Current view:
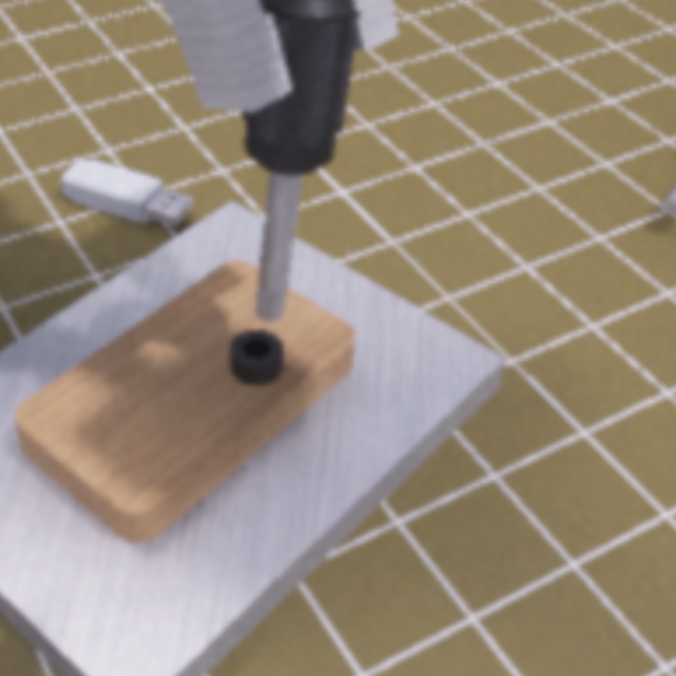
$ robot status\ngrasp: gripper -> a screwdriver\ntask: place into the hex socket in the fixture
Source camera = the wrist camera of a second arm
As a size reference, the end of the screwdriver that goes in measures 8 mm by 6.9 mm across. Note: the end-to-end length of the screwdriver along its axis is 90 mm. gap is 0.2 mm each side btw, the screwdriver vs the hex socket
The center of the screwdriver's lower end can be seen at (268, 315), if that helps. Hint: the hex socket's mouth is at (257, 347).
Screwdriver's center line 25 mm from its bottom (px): (278, 234)
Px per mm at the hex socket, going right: 3.8
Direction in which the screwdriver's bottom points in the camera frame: [-0.08, 0.83, 0.55]
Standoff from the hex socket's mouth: 9 mm
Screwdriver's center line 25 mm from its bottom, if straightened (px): (270, 241)
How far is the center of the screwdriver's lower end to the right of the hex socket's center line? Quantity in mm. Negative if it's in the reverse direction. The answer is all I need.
+3
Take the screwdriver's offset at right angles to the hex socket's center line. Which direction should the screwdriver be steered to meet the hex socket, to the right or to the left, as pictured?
It should be steered to the left.
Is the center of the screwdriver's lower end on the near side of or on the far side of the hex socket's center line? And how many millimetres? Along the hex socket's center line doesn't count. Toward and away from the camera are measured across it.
Far side, 3 mm
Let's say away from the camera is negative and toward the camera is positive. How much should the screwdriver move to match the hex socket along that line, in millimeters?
+3 mm
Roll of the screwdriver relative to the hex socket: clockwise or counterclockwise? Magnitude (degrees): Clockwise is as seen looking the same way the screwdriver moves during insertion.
Unclear from this view: probably between 20.0° clockwise and 18.0° counterclockwise. I'd look again from closer, or from another side.
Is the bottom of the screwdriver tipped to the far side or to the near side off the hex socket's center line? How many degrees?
Near side, 6.8°
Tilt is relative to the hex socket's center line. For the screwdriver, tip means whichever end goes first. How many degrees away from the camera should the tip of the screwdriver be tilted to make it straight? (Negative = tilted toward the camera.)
6.8°
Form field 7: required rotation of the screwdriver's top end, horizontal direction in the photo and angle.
Left, 4.5°
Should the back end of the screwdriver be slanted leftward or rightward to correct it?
It should be slanted leftward.
